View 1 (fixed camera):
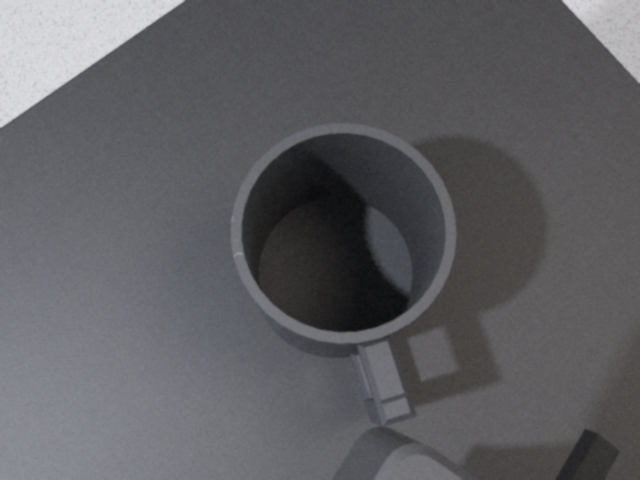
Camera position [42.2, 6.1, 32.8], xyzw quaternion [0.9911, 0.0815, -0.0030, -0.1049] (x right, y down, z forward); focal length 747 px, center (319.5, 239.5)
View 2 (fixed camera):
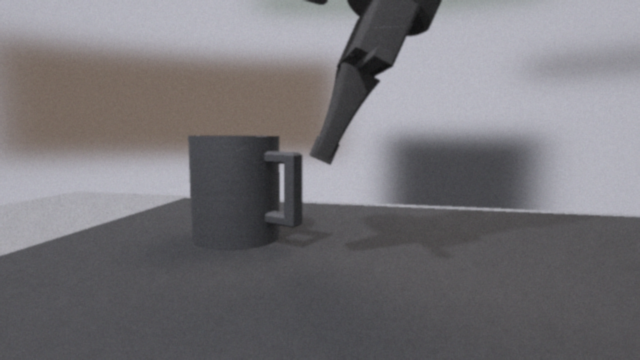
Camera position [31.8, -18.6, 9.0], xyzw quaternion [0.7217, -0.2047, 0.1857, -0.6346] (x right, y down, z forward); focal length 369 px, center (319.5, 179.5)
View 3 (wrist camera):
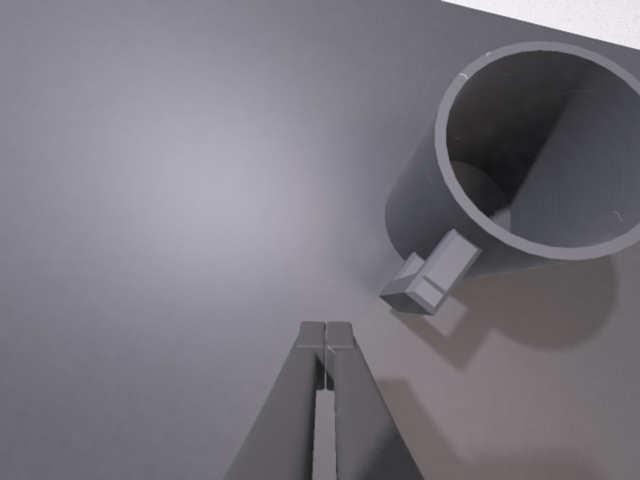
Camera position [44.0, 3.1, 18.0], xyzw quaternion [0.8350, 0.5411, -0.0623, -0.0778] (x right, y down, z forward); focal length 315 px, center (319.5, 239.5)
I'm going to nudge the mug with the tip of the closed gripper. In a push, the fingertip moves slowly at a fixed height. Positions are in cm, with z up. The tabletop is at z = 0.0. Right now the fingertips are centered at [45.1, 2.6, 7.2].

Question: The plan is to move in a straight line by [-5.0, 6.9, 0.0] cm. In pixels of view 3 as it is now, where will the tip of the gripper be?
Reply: [440, 135]

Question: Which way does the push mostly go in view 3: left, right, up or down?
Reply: up

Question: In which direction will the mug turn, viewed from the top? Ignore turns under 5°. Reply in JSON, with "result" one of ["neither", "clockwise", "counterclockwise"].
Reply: {"result": "clockwise"}

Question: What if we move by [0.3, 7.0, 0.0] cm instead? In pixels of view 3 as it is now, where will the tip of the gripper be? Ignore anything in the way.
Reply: [517, 261]

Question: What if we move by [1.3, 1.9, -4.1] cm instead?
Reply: [375, 340]
